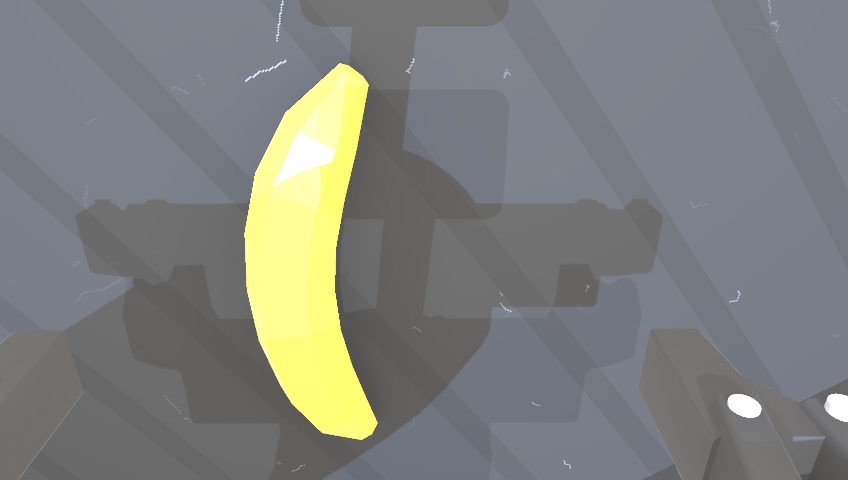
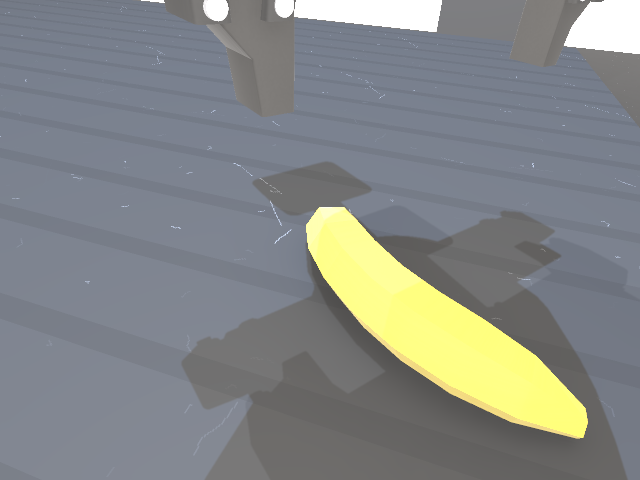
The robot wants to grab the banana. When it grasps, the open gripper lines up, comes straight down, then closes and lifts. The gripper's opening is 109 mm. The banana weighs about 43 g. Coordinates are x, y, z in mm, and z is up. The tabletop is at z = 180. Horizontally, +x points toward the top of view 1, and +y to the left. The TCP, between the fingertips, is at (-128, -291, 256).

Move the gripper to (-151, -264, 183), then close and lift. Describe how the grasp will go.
It's held firmly, and lifts cleanly.

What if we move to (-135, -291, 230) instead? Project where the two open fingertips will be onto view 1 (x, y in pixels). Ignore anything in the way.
(138, 318) and (602, 317)

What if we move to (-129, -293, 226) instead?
(148, 285) and (608, 285)

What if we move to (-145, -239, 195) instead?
(13, 279) and (387, 278)

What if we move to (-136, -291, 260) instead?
(72, 409) and (642, 407)
